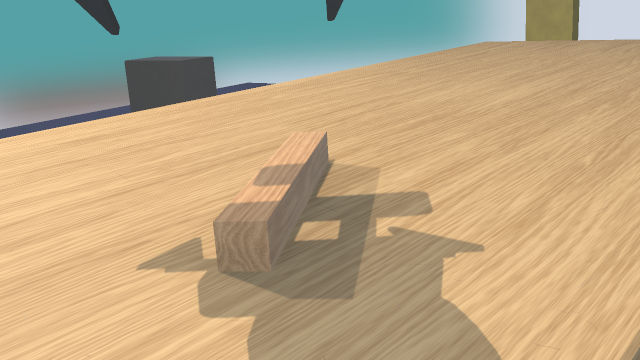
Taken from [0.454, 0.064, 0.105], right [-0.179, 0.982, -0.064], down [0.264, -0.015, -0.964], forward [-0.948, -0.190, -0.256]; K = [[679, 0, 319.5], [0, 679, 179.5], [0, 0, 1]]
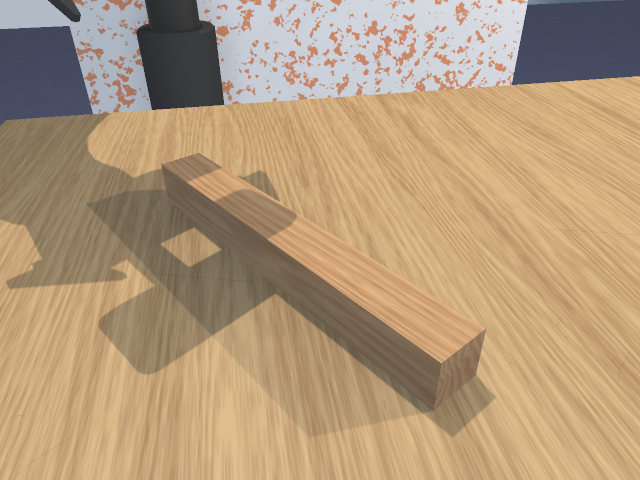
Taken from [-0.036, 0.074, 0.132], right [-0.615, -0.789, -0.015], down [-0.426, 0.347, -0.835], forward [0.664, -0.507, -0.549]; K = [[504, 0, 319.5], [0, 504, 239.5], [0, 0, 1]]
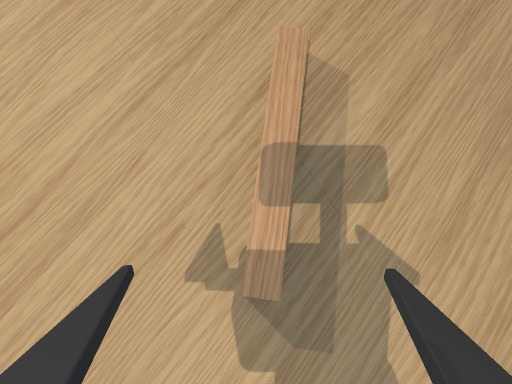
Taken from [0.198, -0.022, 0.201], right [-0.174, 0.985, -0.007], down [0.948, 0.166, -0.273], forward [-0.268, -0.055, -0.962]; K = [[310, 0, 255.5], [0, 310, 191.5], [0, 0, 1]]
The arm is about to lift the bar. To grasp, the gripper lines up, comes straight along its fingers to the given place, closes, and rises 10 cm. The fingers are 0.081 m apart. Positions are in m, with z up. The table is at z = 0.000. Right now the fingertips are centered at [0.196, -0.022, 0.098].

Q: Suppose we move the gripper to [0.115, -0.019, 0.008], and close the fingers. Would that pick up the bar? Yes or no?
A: Yes
